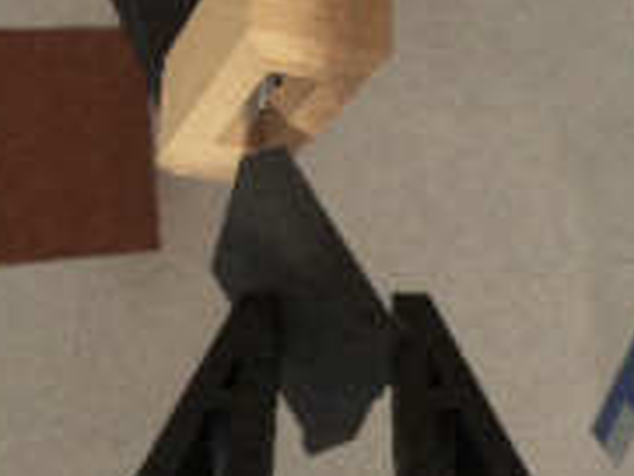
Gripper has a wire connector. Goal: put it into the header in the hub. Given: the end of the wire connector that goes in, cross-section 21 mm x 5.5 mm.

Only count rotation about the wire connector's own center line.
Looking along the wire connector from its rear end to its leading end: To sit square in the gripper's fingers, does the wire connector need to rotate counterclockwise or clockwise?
counterclockwise
